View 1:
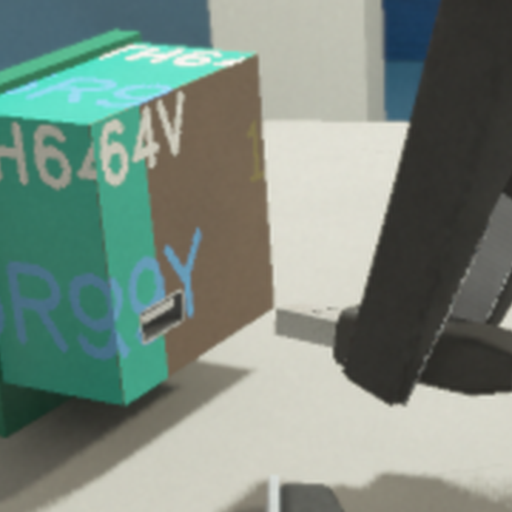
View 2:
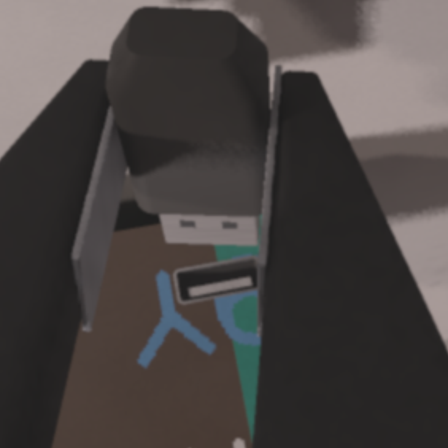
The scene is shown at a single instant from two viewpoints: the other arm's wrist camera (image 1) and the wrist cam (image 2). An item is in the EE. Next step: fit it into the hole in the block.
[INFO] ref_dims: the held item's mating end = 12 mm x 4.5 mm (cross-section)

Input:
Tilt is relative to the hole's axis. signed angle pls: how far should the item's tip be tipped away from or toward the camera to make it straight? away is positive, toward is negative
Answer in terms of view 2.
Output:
+4°
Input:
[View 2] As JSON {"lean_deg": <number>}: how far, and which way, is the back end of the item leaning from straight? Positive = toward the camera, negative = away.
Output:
{"lean_deg": -4}
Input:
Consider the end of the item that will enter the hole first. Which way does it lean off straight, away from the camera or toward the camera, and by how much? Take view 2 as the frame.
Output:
Toward the camera, 4°
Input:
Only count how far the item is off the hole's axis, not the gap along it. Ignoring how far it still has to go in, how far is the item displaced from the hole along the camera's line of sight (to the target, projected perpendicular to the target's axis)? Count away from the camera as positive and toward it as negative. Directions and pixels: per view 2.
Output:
-4 mm
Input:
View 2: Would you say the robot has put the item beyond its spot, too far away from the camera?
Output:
No
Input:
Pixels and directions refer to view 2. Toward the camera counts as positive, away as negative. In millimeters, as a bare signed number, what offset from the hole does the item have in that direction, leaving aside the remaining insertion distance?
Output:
4
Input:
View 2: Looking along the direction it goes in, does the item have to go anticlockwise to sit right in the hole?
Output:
Yes
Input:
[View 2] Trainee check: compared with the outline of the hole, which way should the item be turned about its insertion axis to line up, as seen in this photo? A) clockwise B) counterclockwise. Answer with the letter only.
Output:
B
